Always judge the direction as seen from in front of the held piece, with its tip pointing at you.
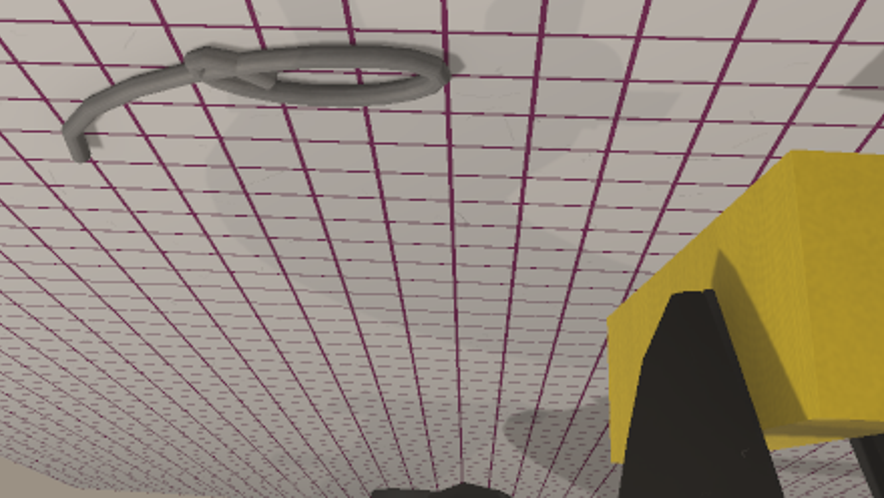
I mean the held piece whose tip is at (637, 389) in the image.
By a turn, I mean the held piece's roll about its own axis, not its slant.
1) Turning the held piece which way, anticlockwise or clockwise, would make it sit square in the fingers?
clockwise
